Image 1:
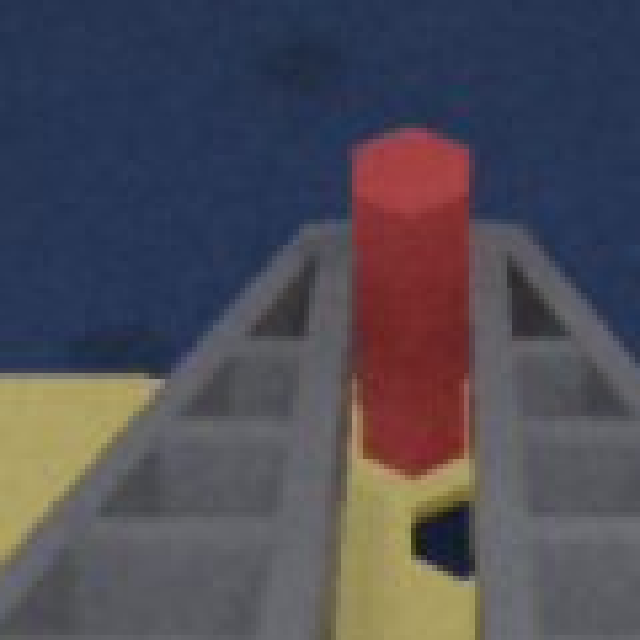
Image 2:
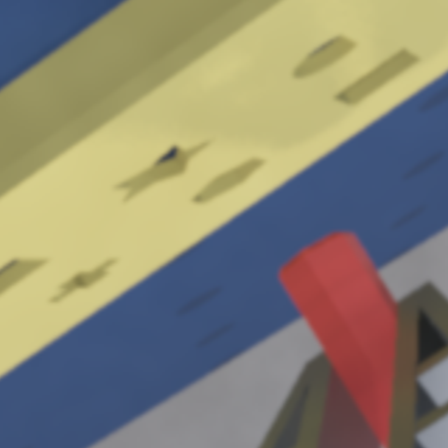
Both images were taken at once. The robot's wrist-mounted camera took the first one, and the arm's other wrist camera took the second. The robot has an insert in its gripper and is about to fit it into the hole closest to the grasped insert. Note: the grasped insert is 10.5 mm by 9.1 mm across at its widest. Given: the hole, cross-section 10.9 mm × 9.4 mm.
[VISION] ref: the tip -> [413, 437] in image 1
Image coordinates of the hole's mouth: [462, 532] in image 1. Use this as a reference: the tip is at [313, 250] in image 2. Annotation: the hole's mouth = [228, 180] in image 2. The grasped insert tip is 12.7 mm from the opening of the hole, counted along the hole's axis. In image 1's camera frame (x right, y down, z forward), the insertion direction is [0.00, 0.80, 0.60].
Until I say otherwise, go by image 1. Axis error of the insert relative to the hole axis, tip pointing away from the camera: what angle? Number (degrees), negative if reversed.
0
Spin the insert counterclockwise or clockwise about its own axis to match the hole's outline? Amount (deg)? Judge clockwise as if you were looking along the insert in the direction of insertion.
Clockwise, 1 deg
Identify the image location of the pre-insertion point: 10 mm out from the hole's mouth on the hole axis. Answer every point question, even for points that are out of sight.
[463, 458]
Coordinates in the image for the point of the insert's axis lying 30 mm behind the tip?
[410, 179]
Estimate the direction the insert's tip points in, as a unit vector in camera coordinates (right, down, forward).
[0.00, 0.80, 0.60]
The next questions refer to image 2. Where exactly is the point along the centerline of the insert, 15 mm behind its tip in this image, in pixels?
[381, 358]
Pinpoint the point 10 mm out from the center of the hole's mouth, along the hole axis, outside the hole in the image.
[272, 251]
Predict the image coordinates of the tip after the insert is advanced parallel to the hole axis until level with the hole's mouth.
[257, 160]
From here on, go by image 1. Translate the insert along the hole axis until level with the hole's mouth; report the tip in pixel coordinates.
[415, 532]
